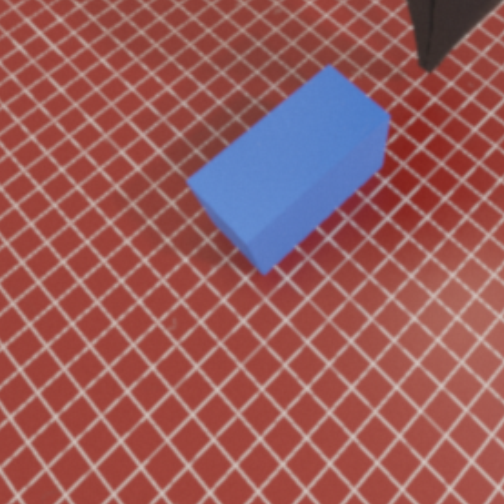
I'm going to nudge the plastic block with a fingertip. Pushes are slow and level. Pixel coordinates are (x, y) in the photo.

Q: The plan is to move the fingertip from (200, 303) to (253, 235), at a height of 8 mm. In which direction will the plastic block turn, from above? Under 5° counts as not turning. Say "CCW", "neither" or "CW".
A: neither
